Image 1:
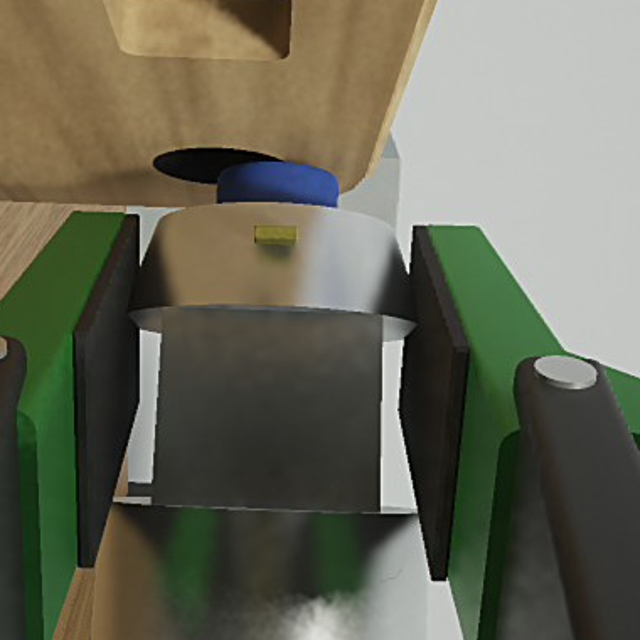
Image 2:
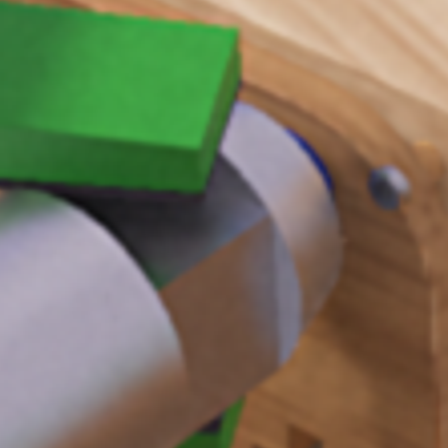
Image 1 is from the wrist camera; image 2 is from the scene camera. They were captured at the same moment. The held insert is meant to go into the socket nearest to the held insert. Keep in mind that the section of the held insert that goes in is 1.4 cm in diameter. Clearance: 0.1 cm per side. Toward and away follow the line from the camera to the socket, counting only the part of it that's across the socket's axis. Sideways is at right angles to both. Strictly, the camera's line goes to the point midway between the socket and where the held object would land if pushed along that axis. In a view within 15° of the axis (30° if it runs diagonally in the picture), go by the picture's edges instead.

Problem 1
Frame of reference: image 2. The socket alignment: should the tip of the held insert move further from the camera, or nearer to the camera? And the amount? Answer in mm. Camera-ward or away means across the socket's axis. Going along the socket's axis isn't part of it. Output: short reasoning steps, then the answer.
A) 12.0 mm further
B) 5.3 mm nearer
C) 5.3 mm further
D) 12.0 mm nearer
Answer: Image 2: leading end at (290, 176), socket at (292, 215)
Image 1: leading end at (278, 177), socket at (221, 167)
Let g be the gap along the axis, d the offset away from image 2's camera, and s the offset downward in image 2
s ≈ -3.9 mm
In image 2 it looks -2.5 mm out along the axis: 0.81 g + 0.58 d = -2.5
In image 1 it looks 0.8 mm out along the axis: 0.96 g - 0.17 d + 0.2 s = 0.8
Solving: g = 0.7 mm, d = -5.3 mm
Final answer: C
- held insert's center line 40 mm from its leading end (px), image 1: (264, 536)
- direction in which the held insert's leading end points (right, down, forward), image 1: [0.04, -0.97, 0.23]
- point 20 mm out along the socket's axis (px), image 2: (176, 297)
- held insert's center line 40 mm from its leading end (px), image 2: (52, 342)
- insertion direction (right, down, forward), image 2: [0.68, -0.45, 0.58]
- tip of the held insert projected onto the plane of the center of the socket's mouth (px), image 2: (295, 173)
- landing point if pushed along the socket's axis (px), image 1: (278, 171)
